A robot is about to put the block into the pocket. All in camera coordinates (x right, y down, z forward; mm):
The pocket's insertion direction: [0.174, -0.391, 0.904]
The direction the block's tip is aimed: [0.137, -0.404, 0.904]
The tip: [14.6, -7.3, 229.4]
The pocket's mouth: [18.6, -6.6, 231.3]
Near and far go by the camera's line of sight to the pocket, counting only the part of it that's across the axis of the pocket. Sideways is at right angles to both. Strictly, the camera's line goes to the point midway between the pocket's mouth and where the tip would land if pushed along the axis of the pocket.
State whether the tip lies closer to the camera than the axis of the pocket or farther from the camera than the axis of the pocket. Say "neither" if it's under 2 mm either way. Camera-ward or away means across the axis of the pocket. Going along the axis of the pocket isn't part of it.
neither

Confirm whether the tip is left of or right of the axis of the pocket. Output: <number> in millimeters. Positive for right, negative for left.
-3.9

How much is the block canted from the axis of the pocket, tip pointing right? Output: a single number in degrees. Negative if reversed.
-2
